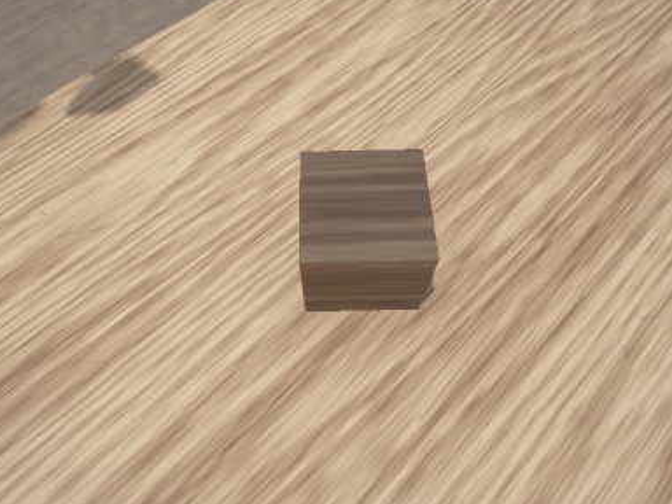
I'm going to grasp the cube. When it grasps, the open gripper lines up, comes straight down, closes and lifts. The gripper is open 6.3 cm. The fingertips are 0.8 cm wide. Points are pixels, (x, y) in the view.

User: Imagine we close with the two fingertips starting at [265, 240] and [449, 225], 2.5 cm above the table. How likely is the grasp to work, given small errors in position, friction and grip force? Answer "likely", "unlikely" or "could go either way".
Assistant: likely
